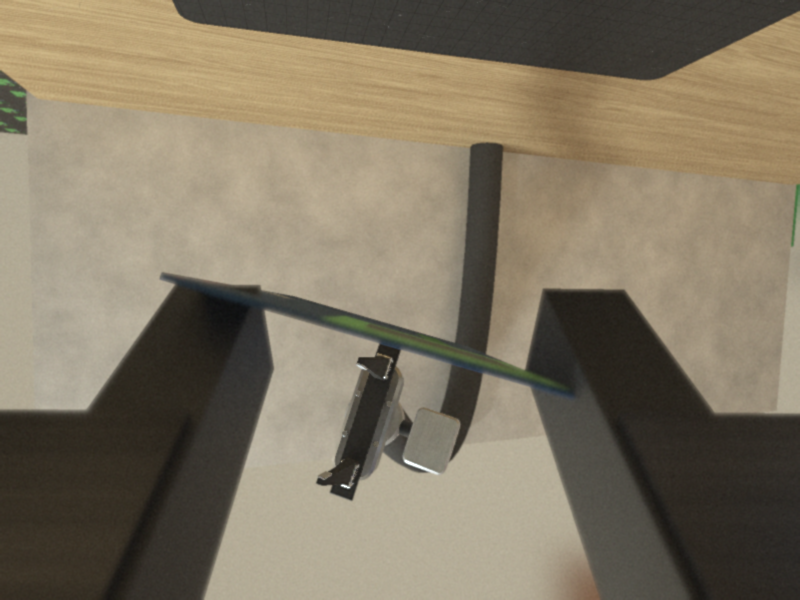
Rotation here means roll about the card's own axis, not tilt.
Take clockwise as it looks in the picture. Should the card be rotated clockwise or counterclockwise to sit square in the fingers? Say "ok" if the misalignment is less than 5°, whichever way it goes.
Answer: counterclockwise

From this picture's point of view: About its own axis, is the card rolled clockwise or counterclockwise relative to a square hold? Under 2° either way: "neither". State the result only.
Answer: clockwise
